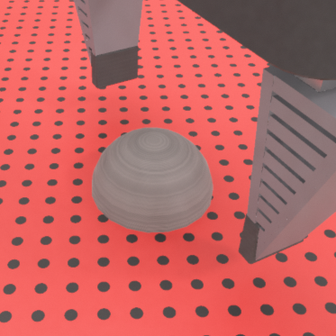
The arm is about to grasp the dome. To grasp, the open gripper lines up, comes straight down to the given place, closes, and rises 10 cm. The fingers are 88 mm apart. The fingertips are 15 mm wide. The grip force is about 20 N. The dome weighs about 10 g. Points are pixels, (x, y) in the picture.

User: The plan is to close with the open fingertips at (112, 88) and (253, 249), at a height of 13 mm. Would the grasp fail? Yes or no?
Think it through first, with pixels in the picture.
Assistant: Way in: clear.
The fingers overlap it by 7 mm from their tips.
They meet a corner or a slope.
That's too steep for friction to hold.
Answer: Yes
